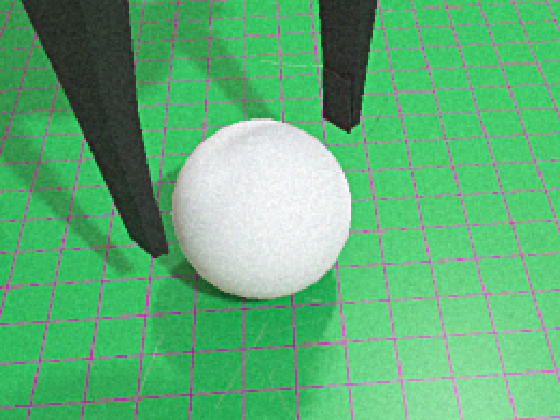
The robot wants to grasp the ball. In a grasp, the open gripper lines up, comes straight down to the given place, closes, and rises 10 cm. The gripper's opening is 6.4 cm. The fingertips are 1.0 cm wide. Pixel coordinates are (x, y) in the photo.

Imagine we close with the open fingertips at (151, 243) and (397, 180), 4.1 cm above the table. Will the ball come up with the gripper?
No.
